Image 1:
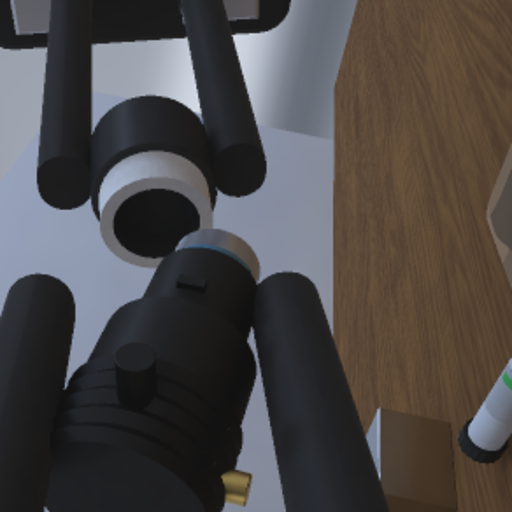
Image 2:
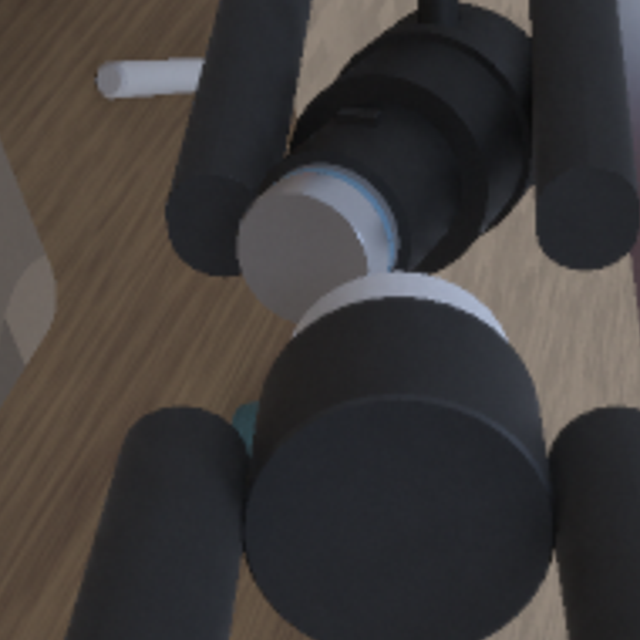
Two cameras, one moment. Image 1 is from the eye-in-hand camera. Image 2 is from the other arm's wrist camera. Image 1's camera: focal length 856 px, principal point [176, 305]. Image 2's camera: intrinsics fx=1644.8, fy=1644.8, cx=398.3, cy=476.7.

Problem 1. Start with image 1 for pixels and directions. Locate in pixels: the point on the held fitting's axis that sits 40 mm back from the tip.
[132, 468]
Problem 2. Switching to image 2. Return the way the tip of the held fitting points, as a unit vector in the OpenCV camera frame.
[-0.36, 0.49, -0.80]
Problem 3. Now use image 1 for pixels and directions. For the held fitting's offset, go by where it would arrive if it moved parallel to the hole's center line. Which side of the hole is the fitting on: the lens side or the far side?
the lens side
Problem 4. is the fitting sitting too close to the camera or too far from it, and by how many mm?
too close to the camera, 3 mm
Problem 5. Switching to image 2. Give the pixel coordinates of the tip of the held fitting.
[301, 261]
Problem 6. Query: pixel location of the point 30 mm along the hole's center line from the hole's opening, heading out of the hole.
[398, 239]
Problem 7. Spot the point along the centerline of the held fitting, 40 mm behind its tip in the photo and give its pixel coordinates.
[449, 118]
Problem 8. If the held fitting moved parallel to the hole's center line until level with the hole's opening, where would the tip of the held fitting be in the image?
[292, 337]
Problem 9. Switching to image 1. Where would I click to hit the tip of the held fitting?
[218, 262]
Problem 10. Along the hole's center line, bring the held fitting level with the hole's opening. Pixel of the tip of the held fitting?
[207, 202]
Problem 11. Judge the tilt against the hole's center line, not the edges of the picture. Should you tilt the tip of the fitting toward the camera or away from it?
toward
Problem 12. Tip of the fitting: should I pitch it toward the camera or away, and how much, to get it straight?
Toward, 3°
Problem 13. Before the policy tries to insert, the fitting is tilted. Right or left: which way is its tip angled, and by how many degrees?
Right, 21 degrees
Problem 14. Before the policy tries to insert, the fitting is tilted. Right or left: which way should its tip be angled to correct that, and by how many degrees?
Left, 21 degrees
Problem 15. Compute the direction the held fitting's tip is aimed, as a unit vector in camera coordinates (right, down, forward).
[0.29, -0.65, 0.71]
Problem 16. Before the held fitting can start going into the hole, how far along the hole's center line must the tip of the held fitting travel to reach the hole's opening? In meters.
0.016 m
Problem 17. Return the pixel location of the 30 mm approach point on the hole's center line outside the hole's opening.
[168, 352]
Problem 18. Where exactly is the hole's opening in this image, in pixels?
[156, 224]
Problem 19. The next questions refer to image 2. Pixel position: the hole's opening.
[398, 379]
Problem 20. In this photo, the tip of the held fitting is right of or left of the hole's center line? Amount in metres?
Left, 0.009 m
